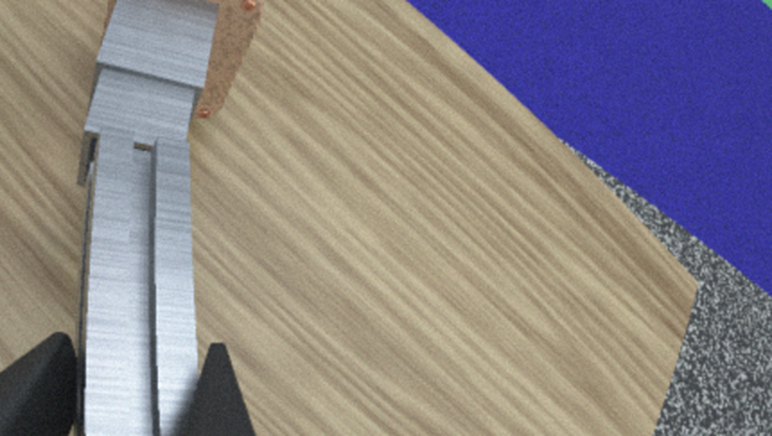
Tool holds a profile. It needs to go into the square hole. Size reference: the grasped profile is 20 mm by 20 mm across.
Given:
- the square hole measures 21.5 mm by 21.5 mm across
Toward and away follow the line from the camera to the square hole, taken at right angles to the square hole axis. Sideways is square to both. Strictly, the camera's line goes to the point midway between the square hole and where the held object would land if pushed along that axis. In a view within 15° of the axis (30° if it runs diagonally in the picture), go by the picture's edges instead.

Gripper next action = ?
Tilt the profile's rear end 7 degrees left and 5 degrees to the far side, pivoting on its tip. Twist it 4 degrees counterclockwise, as seen from its rear end. Shift the profile 2 mm left and 19 mm to the far side. Then slide it straight in.

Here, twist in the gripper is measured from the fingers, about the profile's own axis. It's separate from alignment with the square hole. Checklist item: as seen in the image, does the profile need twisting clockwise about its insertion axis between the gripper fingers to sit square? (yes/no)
No

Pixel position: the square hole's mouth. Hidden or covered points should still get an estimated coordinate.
[126, 170]

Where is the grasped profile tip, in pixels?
[135, 162]

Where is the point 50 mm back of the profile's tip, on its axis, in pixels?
[131, 368]

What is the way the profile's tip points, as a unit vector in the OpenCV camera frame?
[-0.16, -0.82, 0.55]

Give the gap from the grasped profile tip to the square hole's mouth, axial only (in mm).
10 mm

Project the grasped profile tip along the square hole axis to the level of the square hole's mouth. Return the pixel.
[143, 127]

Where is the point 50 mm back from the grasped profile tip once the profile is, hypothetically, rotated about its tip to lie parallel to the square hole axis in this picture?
[98, 373]
